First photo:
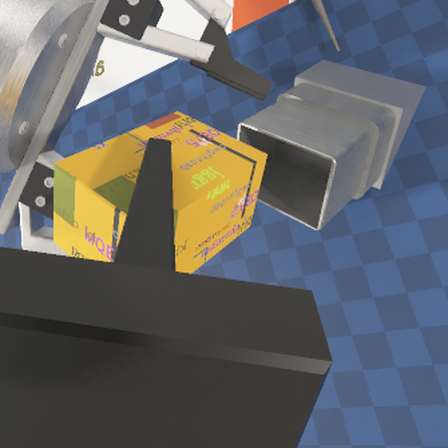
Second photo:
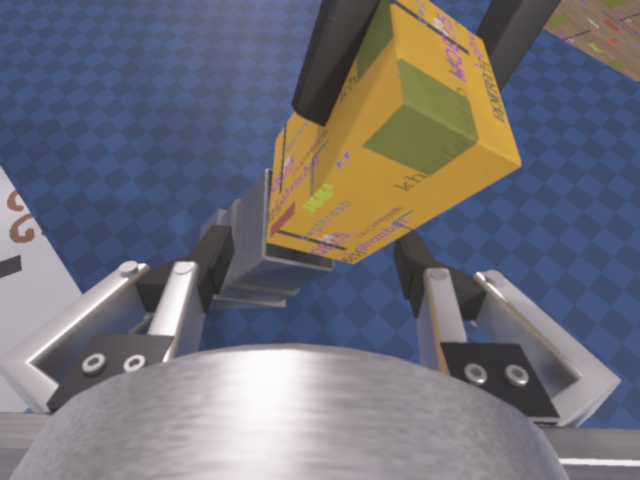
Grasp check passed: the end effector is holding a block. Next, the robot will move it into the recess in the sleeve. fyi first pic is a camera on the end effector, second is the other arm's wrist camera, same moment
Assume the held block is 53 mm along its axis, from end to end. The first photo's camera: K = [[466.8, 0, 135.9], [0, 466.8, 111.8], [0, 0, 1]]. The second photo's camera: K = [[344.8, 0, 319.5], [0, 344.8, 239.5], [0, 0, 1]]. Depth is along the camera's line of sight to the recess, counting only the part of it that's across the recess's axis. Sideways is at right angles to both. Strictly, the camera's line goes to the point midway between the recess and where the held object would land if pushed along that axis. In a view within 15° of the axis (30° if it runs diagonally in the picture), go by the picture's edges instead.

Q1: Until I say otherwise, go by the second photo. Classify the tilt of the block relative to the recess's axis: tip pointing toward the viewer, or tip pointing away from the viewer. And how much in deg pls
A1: 1 degree away
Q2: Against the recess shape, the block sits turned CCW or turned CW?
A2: CW
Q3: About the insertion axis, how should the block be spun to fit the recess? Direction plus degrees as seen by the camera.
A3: CCW 3°
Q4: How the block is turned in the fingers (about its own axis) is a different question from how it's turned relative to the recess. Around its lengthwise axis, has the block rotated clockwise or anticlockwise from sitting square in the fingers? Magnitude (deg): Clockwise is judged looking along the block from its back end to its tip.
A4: 0 degrees
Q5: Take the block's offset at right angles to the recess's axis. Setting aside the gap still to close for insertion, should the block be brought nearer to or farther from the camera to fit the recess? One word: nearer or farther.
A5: farther
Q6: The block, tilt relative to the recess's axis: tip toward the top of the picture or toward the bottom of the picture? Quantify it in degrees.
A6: 3 degrees down
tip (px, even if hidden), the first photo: [213, 166]
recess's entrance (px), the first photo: [277, 175]
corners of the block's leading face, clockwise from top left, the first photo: [179, 112], [266, 154], [249, 223], [170, 176]
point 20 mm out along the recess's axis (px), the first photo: [247, 197]
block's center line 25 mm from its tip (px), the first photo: [164, 195]
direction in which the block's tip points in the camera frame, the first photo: [0.70, -0.27, 0.67]
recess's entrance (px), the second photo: [300, 219]
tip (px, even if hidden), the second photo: [313, 201]
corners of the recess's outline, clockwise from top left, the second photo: [269, 169], [329, 189], [332, 268], [265, 255]
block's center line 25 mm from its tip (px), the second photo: [362, 153]
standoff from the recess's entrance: 27.9 mm
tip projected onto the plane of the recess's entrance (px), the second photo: [273, 234]
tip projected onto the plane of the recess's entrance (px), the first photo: [259, 138]
